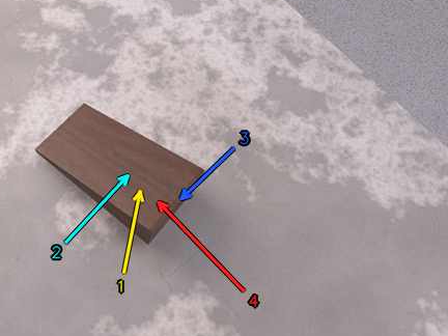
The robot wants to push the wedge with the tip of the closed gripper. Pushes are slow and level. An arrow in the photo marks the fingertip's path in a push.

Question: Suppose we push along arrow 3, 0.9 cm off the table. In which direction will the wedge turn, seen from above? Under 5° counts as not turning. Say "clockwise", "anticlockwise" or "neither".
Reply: clockwise
